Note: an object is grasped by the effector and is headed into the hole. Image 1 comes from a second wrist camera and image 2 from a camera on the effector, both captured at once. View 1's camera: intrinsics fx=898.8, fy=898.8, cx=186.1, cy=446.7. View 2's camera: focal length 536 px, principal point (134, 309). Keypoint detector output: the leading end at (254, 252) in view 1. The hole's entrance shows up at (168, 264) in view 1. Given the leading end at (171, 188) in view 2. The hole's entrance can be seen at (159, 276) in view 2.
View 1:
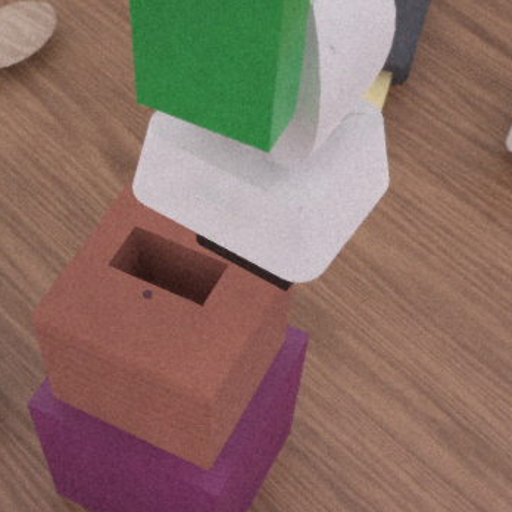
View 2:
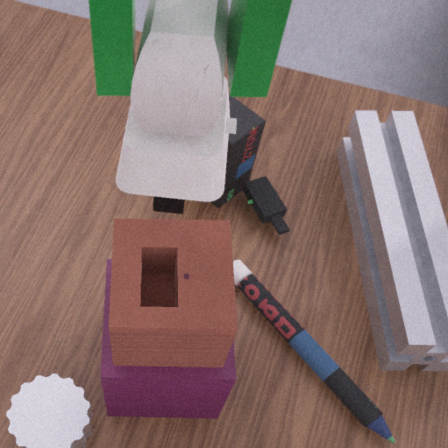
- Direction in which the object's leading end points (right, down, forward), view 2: [0.01, 0.45, 0.89]
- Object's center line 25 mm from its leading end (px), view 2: (176, 127)
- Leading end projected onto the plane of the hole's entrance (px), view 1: (249, 312)
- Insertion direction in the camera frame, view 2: [0.01, 0.45, 0.89]
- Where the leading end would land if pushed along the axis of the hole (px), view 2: (168, 224)
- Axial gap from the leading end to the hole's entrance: 18.9 mm

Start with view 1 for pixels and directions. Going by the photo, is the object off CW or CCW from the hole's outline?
It's off 7° CW.

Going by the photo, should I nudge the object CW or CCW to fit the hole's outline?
Nudge it 7° CCW.
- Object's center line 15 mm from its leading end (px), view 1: (259, 194)
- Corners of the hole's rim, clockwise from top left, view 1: (135, 225), (228, 264), (202, 306), (107, 265)
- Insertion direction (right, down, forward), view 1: [0.01, 0.45, 0.89]
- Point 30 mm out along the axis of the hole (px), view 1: (163, 158)

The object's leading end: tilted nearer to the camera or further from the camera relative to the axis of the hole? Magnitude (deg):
0°
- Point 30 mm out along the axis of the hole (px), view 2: (162, 220)

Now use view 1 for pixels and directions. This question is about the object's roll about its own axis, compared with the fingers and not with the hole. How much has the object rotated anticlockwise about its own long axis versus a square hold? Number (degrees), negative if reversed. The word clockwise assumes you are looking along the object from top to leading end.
-7

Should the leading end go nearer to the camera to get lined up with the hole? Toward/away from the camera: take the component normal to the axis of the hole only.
No

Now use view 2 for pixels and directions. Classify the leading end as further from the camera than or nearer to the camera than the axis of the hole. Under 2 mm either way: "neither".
Further

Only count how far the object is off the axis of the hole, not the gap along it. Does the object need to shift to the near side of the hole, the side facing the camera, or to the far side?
near
